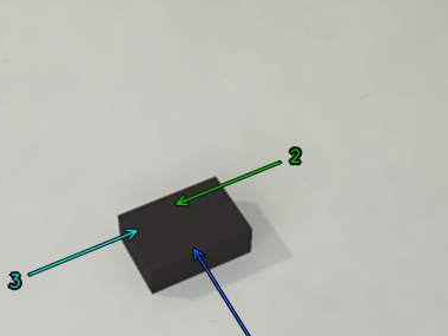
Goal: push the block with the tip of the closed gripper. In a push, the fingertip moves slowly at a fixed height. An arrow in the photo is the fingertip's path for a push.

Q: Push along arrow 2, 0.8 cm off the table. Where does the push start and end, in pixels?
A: From (279, 162) to (177, 203)

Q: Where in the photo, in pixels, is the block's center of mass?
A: (184, 233)

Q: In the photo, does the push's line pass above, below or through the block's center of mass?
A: Above it

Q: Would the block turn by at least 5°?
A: Yes.
